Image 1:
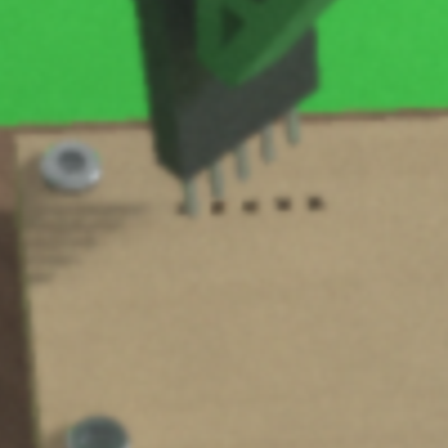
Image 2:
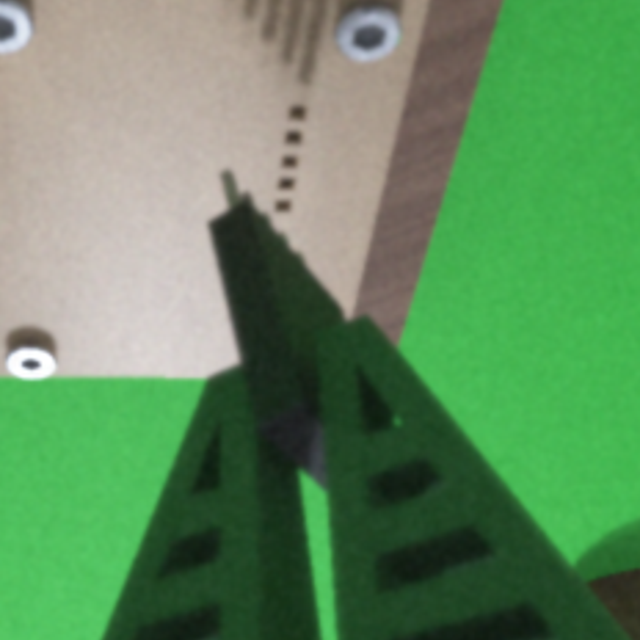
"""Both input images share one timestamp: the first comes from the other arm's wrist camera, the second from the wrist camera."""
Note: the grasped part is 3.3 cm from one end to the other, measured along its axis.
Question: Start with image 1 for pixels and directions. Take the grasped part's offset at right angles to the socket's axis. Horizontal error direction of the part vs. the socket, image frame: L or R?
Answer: L
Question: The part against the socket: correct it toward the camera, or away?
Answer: away
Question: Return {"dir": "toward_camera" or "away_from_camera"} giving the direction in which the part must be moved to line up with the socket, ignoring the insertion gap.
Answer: {"dir": "away_from_camera"}
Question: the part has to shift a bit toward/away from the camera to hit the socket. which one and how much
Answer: away, 4 mm
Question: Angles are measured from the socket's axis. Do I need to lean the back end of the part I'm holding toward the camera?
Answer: Yes.
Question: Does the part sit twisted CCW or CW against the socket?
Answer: It sits twisted 36° CCW.
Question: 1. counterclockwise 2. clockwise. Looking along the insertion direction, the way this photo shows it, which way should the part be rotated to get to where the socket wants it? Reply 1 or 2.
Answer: 2
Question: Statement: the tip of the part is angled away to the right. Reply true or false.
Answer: true
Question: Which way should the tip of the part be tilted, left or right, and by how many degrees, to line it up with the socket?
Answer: Left, 9 degrees
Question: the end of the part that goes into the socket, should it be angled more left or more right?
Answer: left
